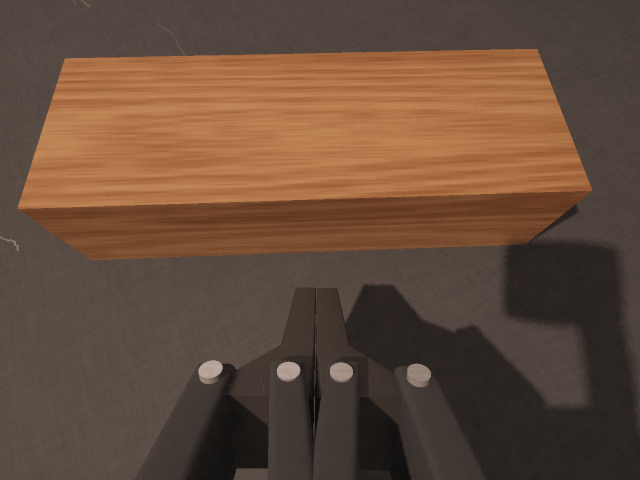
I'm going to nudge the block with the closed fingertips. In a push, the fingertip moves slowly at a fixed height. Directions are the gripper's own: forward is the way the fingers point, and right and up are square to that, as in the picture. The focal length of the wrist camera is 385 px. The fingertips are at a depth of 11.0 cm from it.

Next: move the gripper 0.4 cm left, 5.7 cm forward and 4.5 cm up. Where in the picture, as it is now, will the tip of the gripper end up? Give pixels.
(308, 121)

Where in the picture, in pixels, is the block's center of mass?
(308, 156)

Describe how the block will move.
It slides along with almost no turn.
